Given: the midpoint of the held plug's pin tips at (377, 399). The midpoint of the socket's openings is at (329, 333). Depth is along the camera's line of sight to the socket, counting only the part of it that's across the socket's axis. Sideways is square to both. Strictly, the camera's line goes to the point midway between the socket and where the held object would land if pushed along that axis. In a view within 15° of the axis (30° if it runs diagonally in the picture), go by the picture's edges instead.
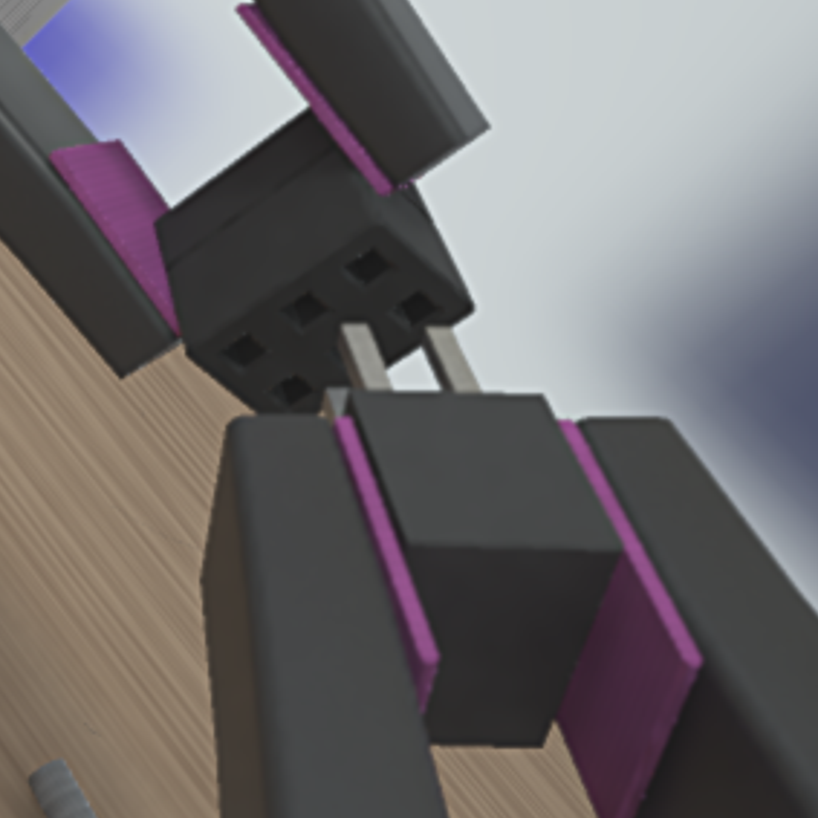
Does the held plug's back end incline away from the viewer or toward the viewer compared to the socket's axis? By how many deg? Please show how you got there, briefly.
Tip at (377, 399)
30 mm back along its center line: (479, 651)
If it were straight, that would be at (475, 655)
The difference has a component of 2.5 px toward the viewer
At about 7.82 px/mm, that's 2.5 / 7.82 = 0.3 mm
Its back end leans asin(0.3 / 30) = 1° that way, so its tip points away from the viewer
=> Toward, 1 degree

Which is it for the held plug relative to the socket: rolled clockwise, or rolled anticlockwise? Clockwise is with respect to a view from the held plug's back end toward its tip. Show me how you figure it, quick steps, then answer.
Across its tip, its midline runs from (324, 397) to (430, 400)
Matched to the socket, that would run from (344, 371) to (408, 426)
So it's rolled about 42° anticlockwise
=> Anticlockwise

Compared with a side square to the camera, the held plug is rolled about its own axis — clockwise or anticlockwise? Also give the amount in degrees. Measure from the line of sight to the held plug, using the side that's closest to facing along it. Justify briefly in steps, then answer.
Across its tip, its midline runs from (324, 397) to (430, 400)
Square to the camera, that would run from (325, 415) to (429, 382)
So it's rolled about 27° clockwise
=> Clockwise, 27 degrees

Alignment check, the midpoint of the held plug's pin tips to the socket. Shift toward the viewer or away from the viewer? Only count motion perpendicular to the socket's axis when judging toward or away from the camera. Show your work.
Tip at (377, 399), socket at (329, 333)
Gap along the axis ≈ 11.7 mm
Pushed straight in, it lands at (346, 320)
Its miss has a component of 7.3 px toward the viewer
Scale that way ≈ 7.15 px/mm
Offset = 7.3 / 7.15 = 1.0 mm
=> Away
